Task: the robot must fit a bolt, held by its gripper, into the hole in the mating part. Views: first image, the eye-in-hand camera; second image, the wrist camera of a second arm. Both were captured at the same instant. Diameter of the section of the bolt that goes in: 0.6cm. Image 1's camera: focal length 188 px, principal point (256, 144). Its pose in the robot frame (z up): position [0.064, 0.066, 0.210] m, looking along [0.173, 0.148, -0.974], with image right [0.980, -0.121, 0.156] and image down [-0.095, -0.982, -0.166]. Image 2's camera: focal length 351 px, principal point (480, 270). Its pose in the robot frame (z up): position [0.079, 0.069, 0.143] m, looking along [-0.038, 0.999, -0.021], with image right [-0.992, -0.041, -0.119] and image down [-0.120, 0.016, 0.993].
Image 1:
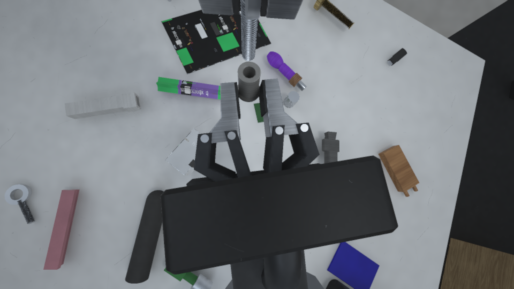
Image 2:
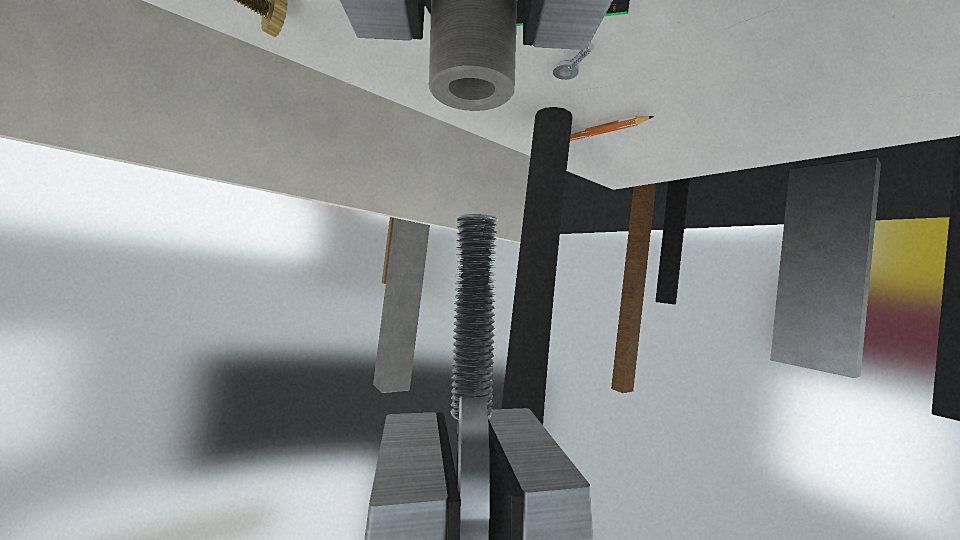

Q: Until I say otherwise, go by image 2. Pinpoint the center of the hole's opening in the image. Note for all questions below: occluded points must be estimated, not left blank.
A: (471, 92)

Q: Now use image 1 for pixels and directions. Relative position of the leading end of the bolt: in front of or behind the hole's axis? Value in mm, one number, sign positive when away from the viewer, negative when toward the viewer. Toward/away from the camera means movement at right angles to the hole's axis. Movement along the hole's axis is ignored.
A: -4.0

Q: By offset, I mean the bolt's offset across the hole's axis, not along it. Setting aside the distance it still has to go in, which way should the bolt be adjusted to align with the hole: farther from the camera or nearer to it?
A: Farther

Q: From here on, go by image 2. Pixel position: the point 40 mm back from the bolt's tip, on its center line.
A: (468, 499)

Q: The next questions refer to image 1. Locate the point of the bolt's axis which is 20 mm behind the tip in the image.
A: (249, 18)

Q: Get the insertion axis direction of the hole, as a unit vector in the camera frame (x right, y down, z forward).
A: [-0.06, 0.18, 0.98]

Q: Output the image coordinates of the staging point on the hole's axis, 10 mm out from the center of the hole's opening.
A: (249, 60)

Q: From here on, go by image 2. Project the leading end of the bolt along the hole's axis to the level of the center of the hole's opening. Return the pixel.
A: (481, 79)

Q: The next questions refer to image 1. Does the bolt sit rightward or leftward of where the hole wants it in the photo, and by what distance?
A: Leftward, 0.7 mm

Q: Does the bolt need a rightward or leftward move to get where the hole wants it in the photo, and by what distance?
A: Rightward, 0.7 mm

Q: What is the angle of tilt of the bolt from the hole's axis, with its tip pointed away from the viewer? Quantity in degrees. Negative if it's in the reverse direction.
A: 0

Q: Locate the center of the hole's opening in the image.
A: (249, 71)

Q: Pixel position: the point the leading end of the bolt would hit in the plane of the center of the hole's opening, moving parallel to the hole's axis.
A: (247, 78)

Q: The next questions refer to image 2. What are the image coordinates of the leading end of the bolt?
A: (477, 217)

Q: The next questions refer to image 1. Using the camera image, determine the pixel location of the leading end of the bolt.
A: (248, 55)
